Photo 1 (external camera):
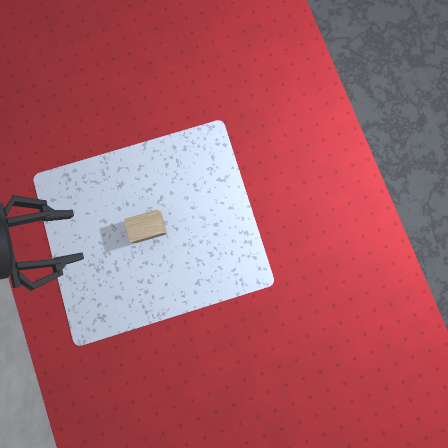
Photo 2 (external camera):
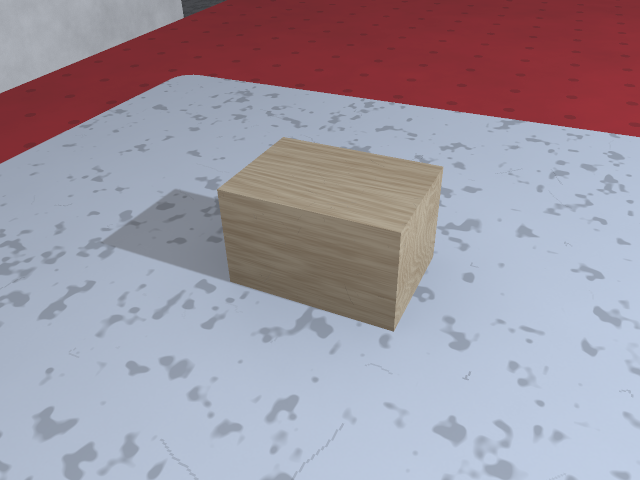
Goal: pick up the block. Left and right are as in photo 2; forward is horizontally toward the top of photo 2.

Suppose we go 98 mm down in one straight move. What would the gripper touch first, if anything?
Nothing
